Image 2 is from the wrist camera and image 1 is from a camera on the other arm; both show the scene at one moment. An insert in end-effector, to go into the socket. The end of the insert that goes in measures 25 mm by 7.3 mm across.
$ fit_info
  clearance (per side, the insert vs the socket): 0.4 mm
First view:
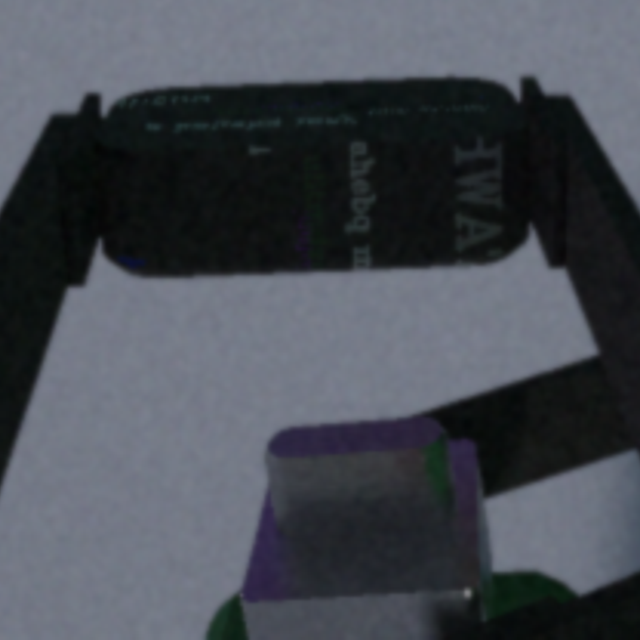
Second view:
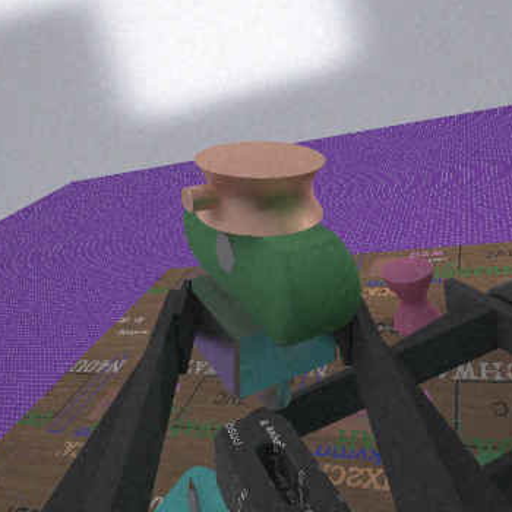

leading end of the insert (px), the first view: (353, 437)
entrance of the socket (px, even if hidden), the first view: (331, 237)
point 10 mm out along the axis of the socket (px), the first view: (334, 314)
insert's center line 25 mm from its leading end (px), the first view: (382, 607)
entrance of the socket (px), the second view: (282, 469)
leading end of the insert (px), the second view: (259, 380)
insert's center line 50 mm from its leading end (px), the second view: (259, 206)
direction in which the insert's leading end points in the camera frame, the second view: [0.00, 0.96, 0.28]
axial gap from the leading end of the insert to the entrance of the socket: 30.6 mm
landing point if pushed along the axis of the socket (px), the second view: (263, 481)
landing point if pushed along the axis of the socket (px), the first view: (346, 216)
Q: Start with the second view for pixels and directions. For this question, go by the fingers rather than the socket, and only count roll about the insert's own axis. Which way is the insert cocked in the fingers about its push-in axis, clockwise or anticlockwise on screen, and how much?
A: anticlockwise, 28°
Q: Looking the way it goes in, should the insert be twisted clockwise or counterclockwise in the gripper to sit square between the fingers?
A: It should be twisted clockwise in the gripper.
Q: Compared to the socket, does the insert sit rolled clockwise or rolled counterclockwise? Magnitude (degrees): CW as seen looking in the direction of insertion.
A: counterclockwise, 8°
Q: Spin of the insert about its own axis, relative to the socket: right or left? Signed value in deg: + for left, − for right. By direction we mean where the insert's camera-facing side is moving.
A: -8
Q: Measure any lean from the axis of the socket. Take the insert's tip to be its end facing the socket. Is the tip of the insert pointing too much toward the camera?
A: No
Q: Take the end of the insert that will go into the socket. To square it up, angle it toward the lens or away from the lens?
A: Toward the lens
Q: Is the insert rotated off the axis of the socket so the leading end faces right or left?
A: left
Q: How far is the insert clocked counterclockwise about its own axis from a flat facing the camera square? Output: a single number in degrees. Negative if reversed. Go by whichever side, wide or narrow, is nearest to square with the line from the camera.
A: 29
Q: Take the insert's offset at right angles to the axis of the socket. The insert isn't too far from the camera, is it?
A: No, it isn't.
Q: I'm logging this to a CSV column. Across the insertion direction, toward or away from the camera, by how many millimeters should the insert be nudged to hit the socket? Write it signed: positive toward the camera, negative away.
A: -4.2
